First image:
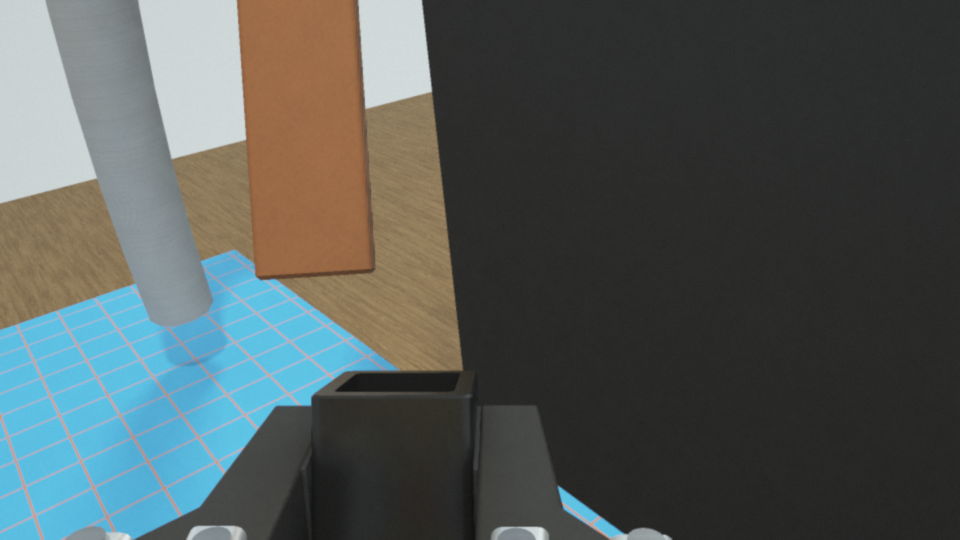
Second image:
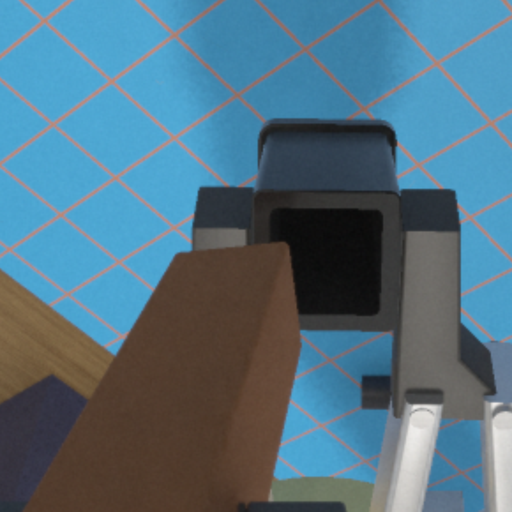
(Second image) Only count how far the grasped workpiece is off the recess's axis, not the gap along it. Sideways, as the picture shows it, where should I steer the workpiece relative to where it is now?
Further right
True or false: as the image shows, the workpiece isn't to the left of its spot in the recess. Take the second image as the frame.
False
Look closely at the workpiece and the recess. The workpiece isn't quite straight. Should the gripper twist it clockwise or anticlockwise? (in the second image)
clockwise
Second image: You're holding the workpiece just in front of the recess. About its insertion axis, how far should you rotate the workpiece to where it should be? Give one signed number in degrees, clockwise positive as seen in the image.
+8°
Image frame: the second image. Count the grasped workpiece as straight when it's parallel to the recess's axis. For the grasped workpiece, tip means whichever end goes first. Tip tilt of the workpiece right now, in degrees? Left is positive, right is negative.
-3°
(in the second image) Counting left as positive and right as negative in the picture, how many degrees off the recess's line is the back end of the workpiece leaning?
3°
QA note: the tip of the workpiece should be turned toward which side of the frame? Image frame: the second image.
Left
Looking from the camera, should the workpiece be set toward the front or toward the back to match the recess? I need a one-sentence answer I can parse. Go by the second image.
It should be set toward the front.
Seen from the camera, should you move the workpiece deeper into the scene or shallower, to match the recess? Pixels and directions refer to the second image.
Shallower
